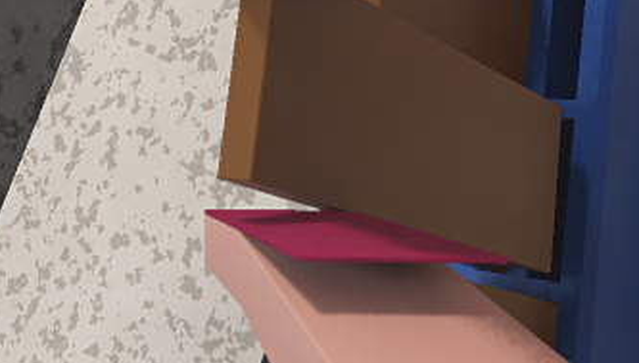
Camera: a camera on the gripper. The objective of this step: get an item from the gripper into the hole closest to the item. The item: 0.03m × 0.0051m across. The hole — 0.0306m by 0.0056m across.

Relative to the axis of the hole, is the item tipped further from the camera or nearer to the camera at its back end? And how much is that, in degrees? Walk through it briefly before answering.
Leading end at (541,188)
50 mm back along its center line: (408,132)
If it were straight, that would be at (408,132)
The difference has a component of 0.0 px further from the camera
At about 6.35 px/mm, that's 0.0 / 6.35 = 0.0 mm
Its back end leans asin(0.0 / 50) = 0° that way
Final answer: 0°

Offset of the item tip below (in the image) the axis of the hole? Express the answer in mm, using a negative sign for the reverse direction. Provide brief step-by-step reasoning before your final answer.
Leading end at (541,188), hole at (550,198)
Gap along the axis ≈ 6.8 mm
Pushed straight in, it lands at (556,194)
Its miss has a component of 5.3 px toward the top of the picture
Scale that way ≈ 5.41 px/mm
Offset = 5.3 / 5.41 = 1.0 mm
Final answer: -1.0

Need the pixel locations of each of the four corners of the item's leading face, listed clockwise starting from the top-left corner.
(531,107), (562,107), (550,273), (519,269)

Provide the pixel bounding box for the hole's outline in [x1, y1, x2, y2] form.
[526, 117, 574, 283]

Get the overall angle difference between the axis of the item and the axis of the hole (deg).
0
